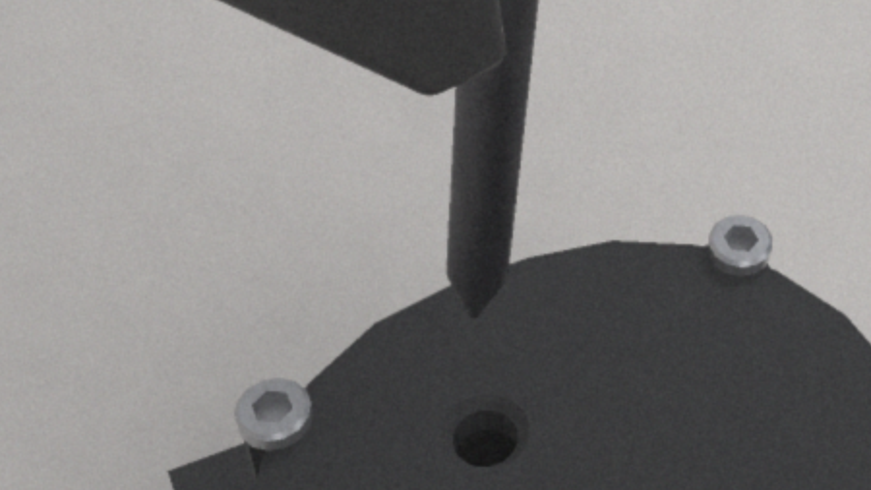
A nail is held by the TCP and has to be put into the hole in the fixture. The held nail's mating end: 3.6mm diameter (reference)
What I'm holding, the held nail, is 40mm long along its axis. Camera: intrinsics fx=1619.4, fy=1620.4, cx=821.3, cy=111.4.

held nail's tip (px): (473, 314)
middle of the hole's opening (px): (485, 432)
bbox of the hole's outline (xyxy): [452, 404, 517, 461]
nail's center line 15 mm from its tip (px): (485, 177)
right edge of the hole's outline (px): (517, 429)
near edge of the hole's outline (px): (486, 461)
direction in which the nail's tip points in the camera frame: [-0.21, 0.59, 0.78]
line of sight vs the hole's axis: 29.8 degrees
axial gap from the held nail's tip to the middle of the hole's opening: 1.4 cm
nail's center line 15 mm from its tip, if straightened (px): (465, 159)
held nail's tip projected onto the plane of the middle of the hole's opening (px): (479, 427)
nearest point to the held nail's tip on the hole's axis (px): (479, 320)
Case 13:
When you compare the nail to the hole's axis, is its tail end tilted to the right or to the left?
right
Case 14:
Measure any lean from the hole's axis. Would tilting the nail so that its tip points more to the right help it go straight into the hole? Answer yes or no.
yes
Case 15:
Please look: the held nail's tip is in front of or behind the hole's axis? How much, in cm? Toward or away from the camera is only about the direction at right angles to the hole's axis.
0.0 cm
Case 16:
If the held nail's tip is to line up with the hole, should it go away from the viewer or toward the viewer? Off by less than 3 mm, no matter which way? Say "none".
none
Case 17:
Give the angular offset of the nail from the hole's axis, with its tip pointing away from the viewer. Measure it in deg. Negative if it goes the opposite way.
4.9
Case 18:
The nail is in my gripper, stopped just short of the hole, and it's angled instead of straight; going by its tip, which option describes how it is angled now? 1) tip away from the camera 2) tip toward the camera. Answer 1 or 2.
1
